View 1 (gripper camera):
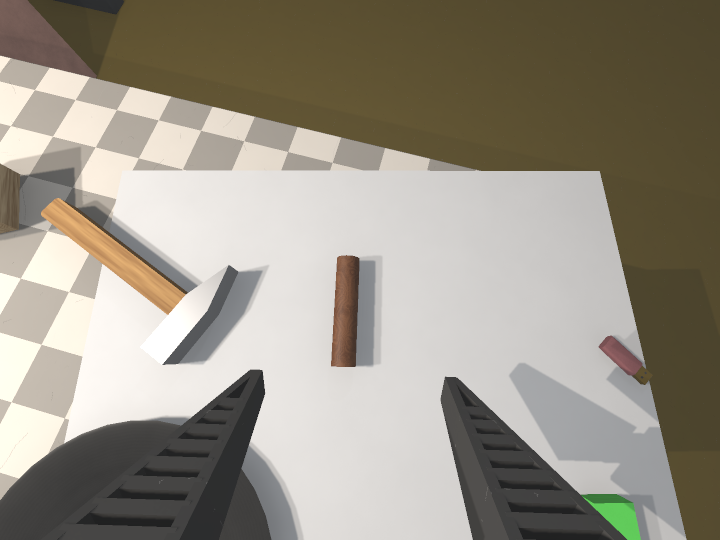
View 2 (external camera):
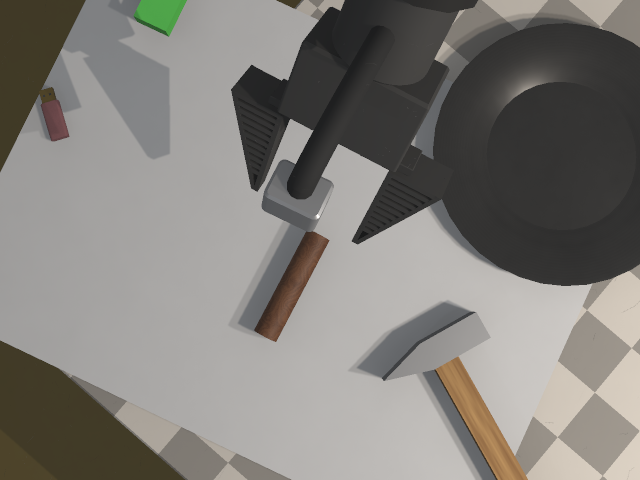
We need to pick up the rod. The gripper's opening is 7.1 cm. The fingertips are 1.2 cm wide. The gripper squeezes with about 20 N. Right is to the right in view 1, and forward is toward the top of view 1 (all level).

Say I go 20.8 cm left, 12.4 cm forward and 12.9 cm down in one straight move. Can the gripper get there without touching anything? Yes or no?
Yes
